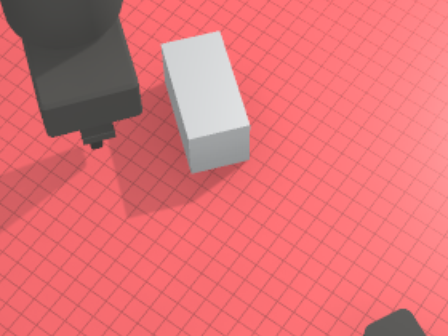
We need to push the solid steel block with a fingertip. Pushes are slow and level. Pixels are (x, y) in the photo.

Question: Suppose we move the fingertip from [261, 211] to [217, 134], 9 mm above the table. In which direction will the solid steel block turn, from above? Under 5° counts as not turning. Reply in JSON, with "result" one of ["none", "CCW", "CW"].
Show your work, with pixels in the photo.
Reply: In the photo, it goes mostly up.
The center of mass is at [205, 102]. Projected to the push's height, it's at [206, 112].
The push's line passes through the center of mass.
Pushing up, through the center of mass, slides it with almost no turn.
Answer: {"result": "none"}
